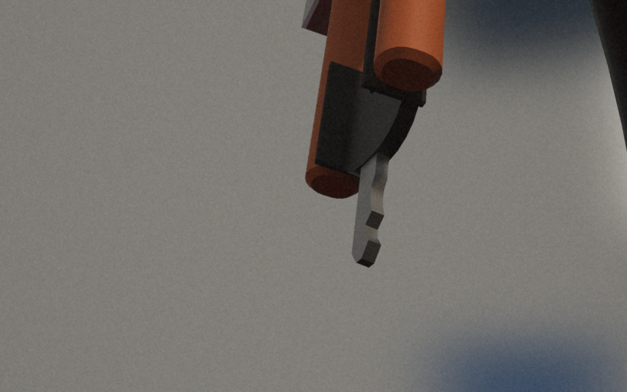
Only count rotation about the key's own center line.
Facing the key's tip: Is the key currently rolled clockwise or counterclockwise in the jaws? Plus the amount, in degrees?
9° clockwise
